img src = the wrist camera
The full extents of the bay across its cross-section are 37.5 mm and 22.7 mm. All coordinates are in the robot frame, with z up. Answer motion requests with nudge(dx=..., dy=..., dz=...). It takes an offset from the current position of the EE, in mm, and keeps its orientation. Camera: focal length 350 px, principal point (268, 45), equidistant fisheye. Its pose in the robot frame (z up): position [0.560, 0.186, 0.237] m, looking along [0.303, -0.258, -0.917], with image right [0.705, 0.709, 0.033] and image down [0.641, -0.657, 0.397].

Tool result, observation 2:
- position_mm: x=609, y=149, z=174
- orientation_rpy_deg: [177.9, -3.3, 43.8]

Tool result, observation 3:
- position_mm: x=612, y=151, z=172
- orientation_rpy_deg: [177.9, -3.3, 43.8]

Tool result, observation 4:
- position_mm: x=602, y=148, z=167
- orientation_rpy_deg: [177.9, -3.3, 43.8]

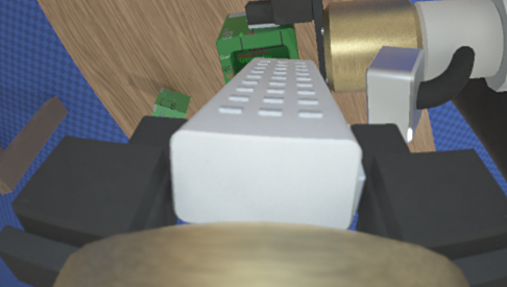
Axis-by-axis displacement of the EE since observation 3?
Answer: x=-10, y=-3, z=-5
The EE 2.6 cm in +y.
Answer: nudge(dx=0, dy=26, dz=0)
